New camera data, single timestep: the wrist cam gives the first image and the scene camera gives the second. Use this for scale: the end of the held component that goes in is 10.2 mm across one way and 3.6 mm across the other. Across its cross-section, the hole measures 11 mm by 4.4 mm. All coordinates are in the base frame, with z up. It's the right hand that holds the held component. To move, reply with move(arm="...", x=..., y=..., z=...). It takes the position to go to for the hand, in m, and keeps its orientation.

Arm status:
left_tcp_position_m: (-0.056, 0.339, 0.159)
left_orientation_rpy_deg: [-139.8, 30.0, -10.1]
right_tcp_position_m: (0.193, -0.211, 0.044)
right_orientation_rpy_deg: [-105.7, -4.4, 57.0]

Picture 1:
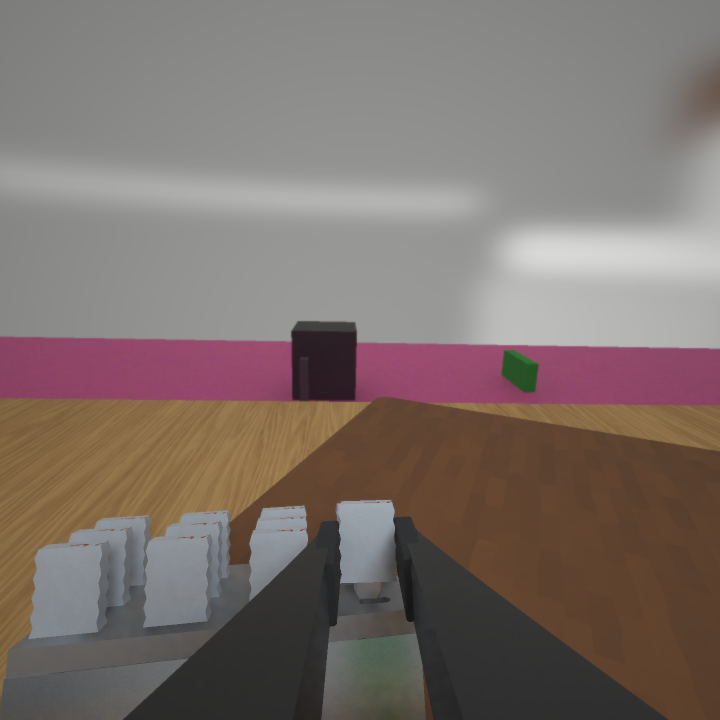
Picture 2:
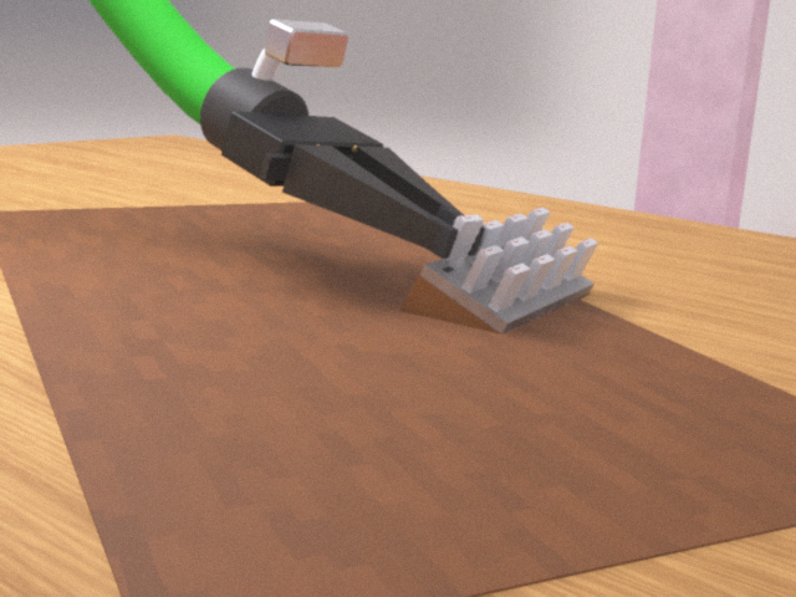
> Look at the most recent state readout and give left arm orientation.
[-139.8, 30.0, -10.1]
